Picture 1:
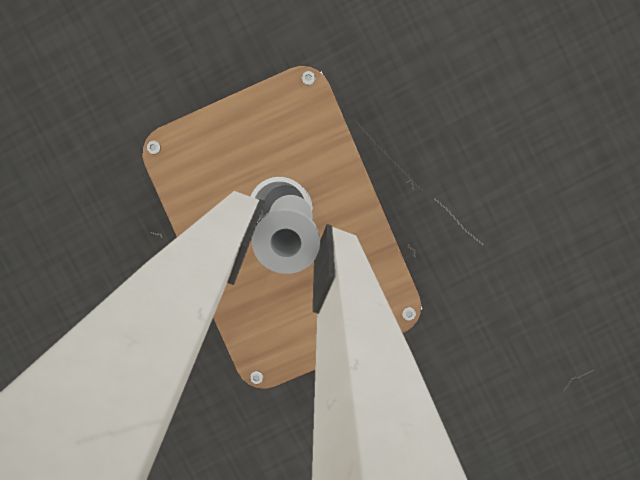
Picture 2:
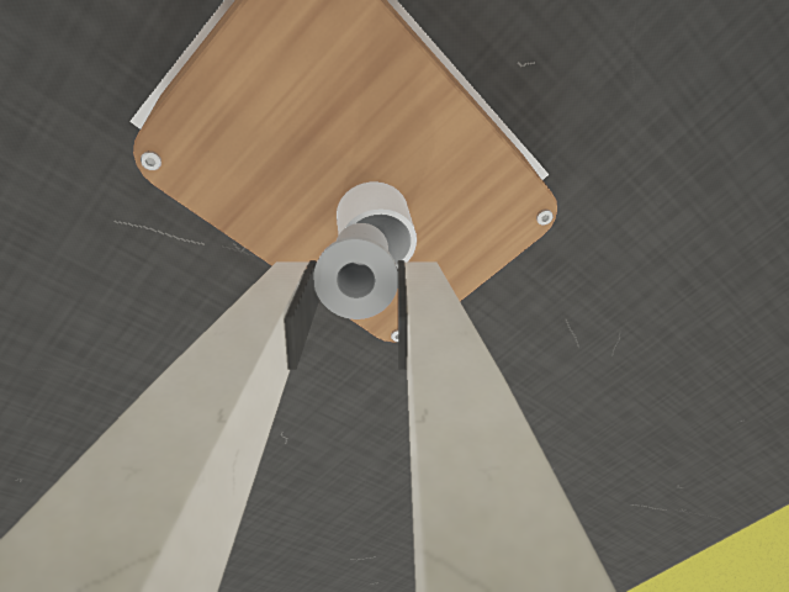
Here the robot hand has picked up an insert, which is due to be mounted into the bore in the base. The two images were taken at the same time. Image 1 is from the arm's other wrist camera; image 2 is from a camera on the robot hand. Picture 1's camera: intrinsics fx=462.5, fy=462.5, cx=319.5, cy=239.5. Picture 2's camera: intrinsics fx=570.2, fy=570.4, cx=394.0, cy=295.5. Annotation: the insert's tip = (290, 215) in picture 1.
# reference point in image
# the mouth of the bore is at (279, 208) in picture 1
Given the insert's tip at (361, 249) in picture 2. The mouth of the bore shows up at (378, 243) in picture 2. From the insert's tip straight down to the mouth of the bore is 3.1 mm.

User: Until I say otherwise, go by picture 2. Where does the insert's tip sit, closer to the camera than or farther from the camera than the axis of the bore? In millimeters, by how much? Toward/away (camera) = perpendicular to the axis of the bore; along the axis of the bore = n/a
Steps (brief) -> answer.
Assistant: Tip at (361, 249), bore at (378, 243)
Gap along the axis ≈ 3.1 mm
Pushed straight in, it lands at (360, 242)
Its miss has a component of 4.6 px closer to the camera
Scale that way ≈ 3.57 px/mm
Offset = 4.6 / 3.57 = 1.3 mm
=> Closer, 1.3 mm

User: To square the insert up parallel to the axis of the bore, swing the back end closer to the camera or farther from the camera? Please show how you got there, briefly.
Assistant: Tip at (361, 249)
20 mm back along its center line: (356, 278)
If it were straight, that would be at (370, 302)
The difference has a component of 23.2 px closer to the camera
At about 3.95 px/mm, that's 23.2 / 3.95 = 5.9 mm
Its back end leans asin(5.9 / 20) = 17° that way, so its tip points farther from the camera
=> Farther

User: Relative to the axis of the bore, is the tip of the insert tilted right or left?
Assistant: Right
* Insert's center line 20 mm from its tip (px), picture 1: (286, 241)
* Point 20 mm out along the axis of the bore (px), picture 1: (270, 207)
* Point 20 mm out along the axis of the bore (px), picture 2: (388, 294)
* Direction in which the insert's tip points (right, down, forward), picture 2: [0.00, -0.37, 0.93]
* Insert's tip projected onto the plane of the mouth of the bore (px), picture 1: (291, 215)

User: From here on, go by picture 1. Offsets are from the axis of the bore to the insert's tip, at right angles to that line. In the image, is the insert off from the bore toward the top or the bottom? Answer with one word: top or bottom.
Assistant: bottom

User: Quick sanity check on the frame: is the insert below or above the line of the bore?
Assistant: Below
